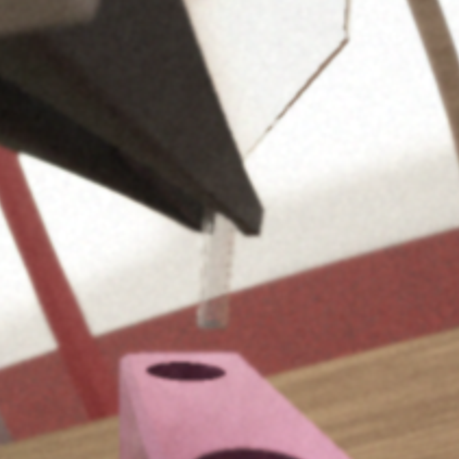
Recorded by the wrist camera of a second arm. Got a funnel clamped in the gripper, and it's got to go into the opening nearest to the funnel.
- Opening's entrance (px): (185,370)
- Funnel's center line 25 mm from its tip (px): (222,189)
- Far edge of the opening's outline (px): (186,361)
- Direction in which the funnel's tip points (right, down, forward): [-0.08, 0.96, 0.26]
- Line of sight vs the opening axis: 76°
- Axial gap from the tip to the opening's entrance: 9.6 mm
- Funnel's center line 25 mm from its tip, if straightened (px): (219,189)

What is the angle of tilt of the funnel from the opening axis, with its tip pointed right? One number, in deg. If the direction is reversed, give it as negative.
-1

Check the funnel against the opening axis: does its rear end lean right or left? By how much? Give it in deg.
1° right

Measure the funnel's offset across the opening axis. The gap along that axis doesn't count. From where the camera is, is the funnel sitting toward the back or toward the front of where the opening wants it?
front

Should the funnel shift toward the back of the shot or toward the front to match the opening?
Toward the back
